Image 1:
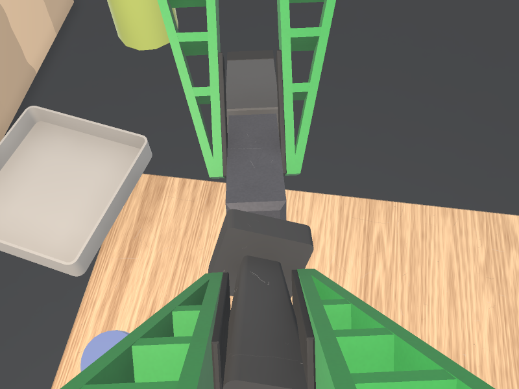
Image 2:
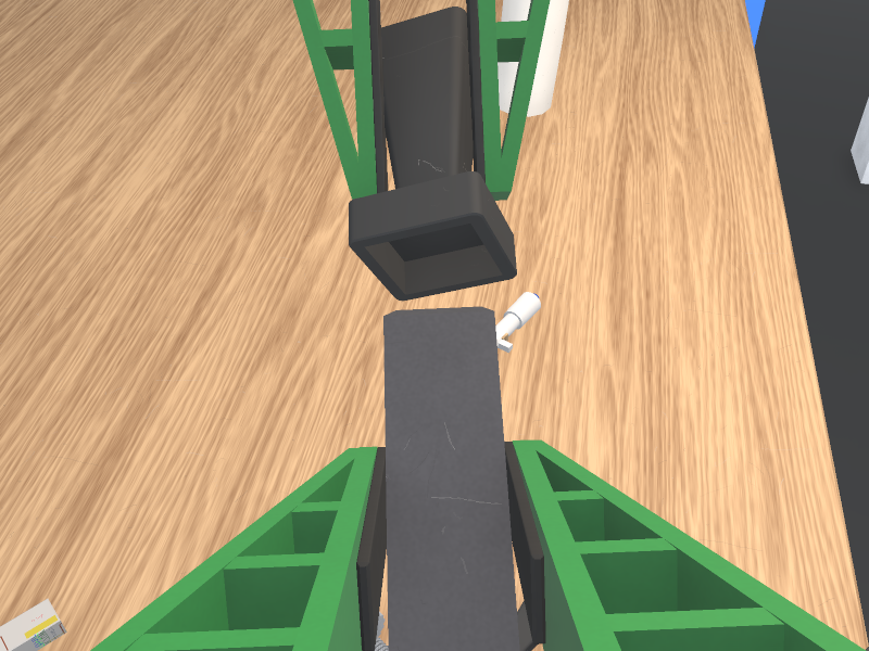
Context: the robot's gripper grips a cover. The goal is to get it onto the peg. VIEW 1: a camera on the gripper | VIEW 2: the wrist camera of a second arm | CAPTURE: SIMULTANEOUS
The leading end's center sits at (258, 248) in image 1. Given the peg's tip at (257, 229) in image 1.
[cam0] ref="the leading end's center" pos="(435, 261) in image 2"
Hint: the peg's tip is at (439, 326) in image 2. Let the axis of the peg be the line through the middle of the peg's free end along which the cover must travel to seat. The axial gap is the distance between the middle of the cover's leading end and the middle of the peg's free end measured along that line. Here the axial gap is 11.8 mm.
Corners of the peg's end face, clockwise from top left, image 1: (232, 212), (280, 210), (280, 246), (235, 248)
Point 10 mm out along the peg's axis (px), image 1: (257, 251)
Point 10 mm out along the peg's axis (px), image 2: (437, 277)
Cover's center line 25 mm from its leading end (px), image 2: (430, 148)
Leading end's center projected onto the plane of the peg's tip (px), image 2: (438, 320)
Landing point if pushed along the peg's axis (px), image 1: (257, 223)
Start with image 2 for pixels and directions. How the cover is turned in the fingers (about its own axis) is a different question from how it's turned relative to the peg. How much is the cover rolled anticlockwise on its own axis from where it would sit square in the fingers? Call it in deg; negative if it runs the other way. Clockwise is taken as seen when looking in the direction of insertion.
-19
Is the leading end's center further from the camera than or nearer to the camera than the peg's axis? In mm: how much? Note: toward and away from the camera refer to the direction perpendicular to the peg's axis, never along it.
2.6 mm nearer
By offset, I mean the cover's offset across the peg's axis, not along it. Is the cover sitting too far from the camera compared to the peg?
No
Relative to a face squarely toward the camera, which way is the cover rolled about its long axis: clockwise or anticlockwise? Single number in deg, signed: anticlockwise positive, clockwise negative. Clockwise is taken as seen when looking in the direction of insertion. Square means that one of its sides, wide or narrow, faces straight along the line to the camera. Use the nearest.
-19
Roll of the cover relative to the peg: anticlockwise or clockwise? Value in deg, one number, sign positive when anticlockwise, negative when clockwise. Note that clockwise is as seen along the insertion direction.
-19
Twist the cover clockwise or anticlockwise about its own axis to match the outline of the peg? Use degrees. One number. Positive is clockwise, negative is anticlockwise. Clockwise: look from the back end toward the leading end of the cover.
-19
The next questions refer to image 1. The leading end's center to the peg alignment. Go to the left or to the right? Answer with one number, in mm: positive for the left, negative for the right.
0.1
